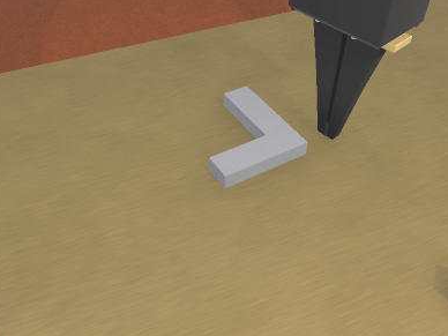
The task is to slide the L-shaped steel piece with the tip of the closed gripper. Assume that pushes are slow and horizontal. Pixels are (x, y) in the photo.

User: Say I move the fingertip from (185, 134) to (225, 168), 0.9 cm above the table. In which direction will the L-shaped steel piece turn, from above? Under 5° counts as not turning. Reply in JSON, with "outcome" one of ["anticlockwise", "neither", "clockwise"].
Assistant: {"outcome": "anticlockwise"}
